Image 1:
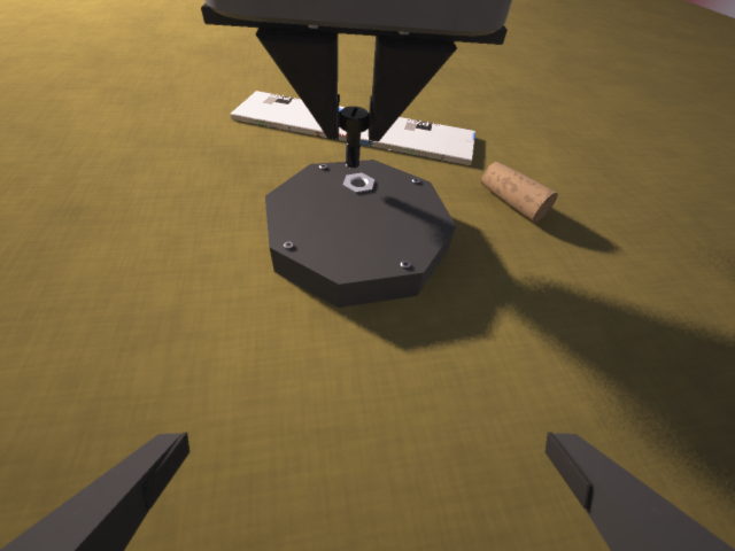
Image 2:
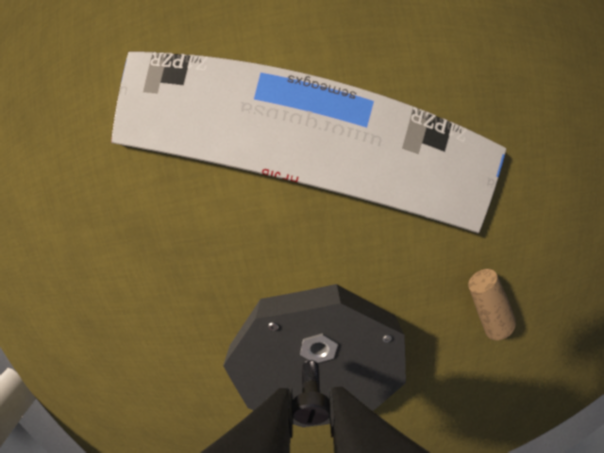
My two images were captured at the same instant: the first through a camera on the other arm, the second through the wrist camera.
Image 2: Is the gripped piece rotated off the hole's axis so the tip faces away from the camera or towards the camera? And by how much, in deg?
0°
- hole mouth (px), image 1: x=358, y=182
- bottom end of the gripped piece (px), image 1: x=352, y=164
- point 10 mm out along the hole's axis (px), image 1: x=359, y=166
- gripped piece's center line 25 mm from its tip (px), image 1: x=354, y=121
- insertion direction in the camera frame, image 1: [-0.07, 0.65, 0.75]
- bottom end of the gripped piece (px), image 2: x=310, y=365
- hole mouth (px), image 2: x=318, y=349
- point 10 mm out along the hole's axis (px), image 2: x=319, y=363
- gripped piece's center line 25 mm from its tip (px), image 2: x=311, y=407
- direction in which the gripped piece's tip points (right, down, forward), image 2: [0.01, -0.31, 0.95]
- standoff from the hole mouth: 11 mm
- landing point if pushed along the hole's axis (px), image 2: x=310, y=349
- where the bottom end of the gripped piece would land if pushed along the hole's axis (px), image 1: x=351, y=181
